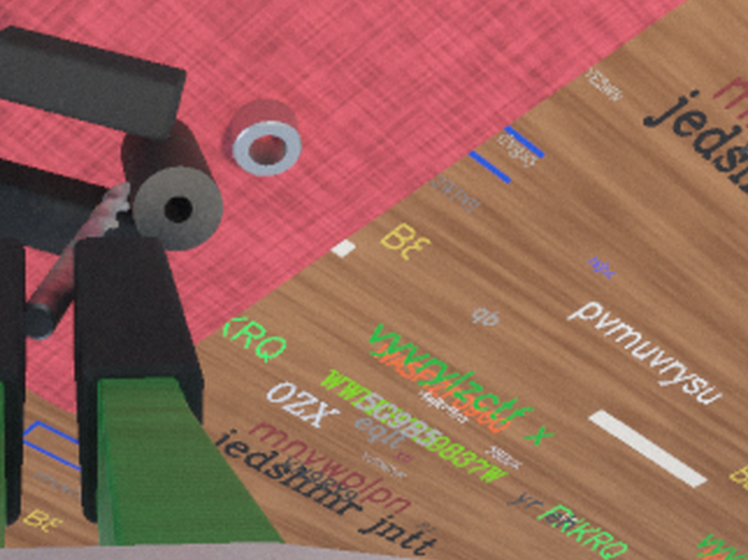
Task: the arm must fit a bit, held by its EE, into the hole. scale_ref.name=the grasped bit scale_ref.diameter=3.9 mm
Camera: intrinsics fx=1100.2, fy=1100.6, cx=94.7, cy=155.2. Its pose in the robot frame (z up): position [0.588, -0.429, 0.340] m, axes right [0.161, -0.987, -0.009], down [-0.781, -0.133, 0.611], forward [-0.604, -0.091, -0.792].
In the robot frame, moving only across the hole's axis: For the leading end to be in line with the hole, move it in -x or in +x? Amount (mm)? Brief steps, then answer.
Move right ≈ 7.4 mm, along [0.38, -0.91, -0.14]
Move away from the camera ≈ 5.1 mm, along [-0.86, -0.41, 0.31]
x: 7.4 × 0.38 + 5.1 × -0.86 = -1.6 mm
Final answer: -x, 1.6 mm
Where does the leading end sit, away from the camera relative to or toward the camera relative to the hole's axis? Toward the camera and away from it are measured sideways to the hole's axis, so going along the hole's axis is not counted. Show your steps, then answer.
Leading end at [122, 193], hole at [178, 209]
Gap along the axis ≈ 0.9 mm
Pushed straight in, it lands at [121, 191]
Its miss has a component of 32.4 px toward the camera
Scale that way ≈ 6.33 px/mm
Offset = 32.4 / 6.33 = 5.1 mm
Final answer: Toward
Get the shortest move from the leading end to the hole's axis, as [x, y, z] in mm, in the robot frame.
[-1.6, -8.8, 0.6]
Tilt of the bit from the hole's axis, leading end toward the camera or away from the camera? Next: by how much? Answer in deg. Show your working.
Leading end at [122, 193]
50 mm back along its center line: [47, 306]
If it were straight, that would be at [156, 358]
The difference has a component of 70.8 px toward the camera
At about 8.79 px/mm, that's 70.8 / 8.79 = 8.1 mm
Its back end leans asin(8.1 / 50) = 9° that way, so its leading end points away from the camera
Final answer: Away, 9°
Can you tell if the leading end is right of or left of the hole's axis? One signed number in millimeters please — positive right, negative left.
-7.4
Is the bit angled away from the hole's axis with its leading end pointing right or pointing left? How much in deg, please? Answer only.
Right, 11°
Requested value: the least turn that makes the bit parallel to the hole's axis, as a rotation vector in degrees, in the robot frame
[13, -4, -5]
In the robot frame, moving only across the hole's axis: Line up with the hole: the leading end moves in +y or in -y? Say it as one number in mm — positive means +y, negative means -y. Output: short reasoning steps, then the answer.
Move right ≈ 7.4 mm, along [0.38, -0.91, -0.14]
Move away from the camera ≈ 5.1 mm, along [-0.86, -0.41, 0.31]
y: 7.4 × -0.91 + 5.1 × -0.41 = -8.8 mm
Final answer: -8.8
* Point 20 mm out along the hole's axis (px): [196, 263]
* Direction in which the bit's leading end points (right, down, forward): [0.18, -0.20, 0.96]
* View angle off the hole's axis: 22°
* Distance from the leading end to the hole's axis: 9.0 mm
